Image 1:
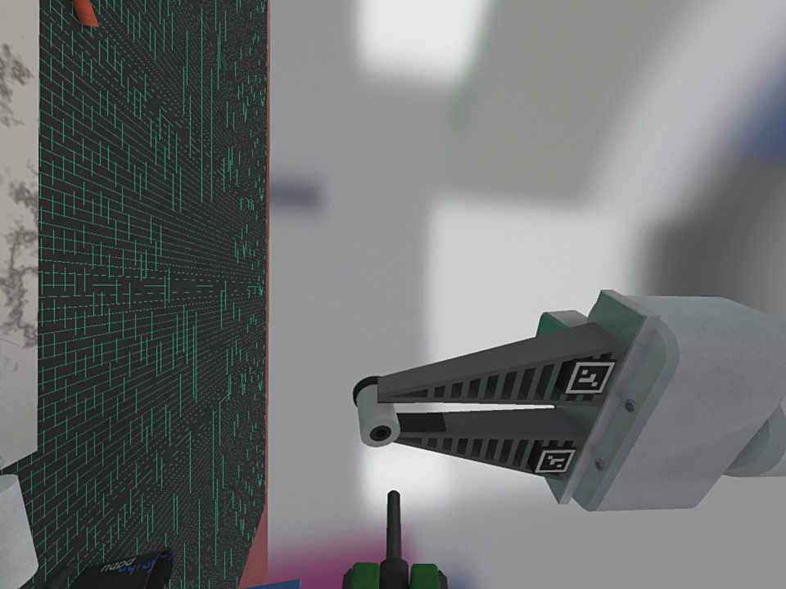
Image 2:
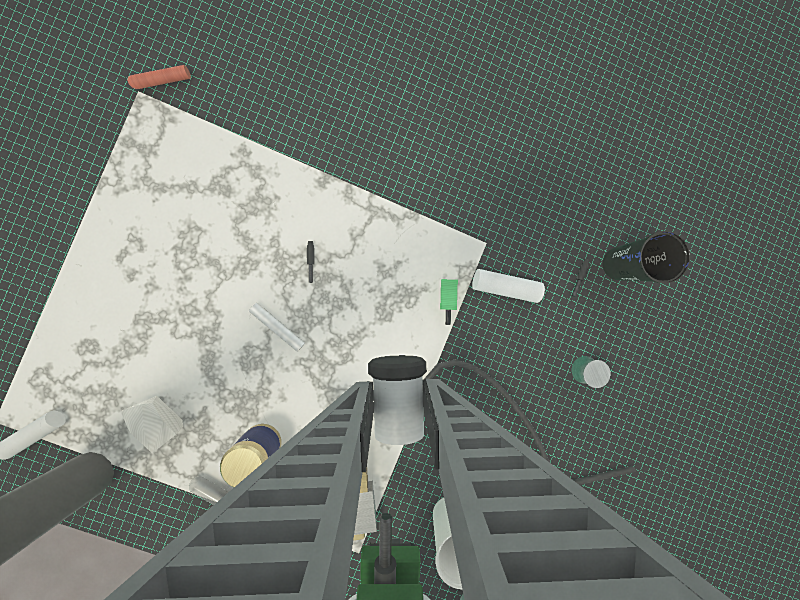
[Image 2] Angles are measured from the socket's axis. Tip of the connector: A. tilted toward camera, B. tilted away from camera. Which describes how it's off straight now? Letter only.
A
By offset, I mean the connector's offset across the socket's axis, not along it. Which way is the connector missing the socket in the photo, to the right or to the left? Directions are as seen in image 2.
It's missing it to the left.
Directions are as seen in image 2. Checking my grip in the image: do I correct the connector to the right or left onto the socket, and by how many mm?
Right, 5.1 mm
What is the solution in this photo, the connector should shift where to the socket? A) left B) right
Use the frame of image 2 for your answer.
B
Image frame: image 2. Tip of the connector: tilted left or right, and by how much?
Right by 2°
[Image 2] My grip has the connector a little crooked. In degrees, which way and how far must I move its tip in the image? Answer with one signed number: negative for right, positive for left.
2°
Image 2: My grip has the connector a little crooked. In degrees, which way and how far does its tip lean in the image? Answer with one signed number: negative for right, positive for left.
-2°
